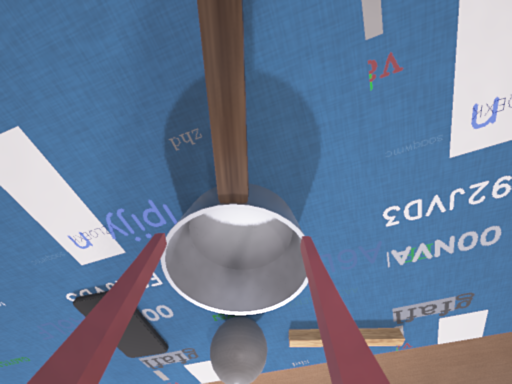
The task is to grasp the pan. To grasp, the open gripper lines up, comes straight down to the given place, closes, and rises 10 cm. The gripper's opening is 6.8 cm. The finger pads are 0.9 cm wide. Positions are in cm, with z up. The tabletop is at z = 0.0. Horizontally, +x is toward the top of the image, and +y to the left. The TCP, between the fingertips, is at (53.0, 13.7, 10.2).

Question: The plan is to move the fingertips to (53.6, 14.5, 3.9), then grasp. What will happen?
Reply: It swings in the fingers, since they grip too far from its center of mass.
